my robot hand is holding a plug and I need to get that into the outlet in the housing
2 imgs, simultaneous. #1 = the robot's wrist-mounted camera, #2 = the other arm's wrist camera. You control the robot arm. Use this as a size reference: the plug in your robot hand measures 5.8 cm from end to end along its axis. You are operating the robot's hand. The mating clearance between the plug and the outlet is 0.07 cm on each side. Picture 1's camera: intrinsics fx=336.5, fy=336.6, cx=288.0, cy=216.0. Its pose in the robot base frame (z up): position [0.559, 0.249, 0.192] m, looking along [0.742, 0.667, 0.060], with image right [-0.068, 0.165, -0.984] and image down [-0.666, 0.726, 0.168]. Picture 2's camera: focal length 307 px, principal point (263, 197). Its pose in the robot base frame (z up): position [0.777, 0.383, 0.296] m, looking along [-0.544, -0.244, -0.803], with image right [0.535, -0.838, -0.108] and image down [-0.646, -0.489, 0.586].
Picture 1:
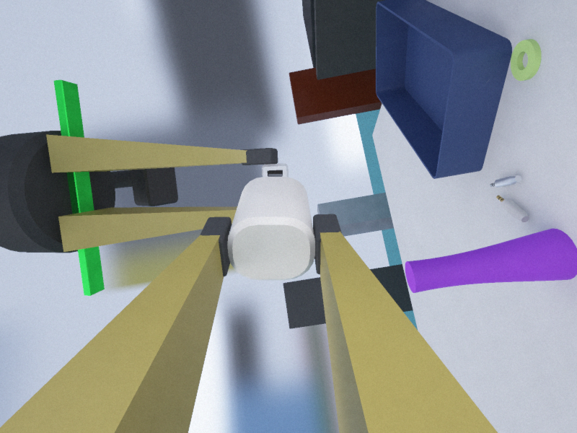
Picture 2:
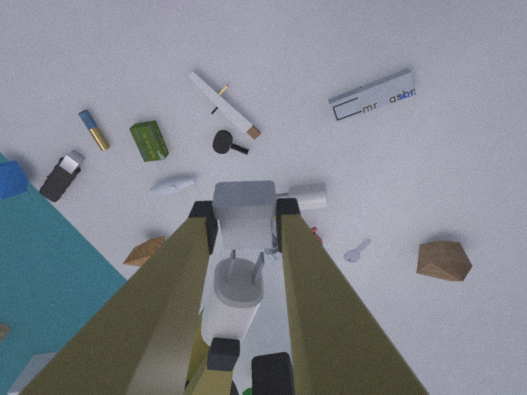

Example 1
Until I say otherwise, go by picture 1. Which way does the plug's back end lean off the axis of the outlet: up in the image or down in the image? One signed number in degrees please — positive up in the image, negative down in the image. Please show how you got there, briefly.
Tip at (275, 187)
50 mm back along its center line: (272, 239)
If it were straight, that would be at (274, 196)
The difference has a component of 44.1 px down in the image
At about 2.99 px/mm, that's 44.1 / 2.99 = 14.7 mm
Its back end leans asin(14.7 / 50) = 17° that way, so its tip points up in the image
=> -17
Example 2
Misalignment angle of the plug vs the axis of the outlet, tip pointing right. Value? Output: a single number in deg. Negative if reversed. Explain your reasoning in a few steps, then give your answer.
Tip at (275, 187)
50 mm back along its center line: (272, 239)
If it were straight, that would be at (274, 196)
The difference has a component of 2.8 px left
At about 3.03 px/mm, that's 2.8 / 3.03 = 0.9 mm
Its back end leans asin(0.9 / 50) = 1° that way, so its tip points right
=> +1
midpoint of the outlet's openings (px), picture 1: (275, 185)
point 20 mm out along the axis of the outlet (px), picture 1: (275, 188)
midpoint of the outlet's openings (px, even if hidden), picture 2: (248, 238)
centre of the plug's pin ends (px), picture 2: (248, 255)
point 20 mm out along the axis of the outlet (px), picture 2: (250, 268)
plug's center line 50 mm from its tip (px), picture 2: (225, 316)
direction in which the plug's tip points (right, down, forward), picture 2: [0.27, -0.76, -0.59]
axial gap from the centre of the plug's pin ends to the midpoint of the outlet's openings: 10.5 mm
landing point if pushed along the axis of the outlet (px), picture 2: (247, 238)
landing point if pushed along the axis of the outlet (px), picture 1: (275, 186)
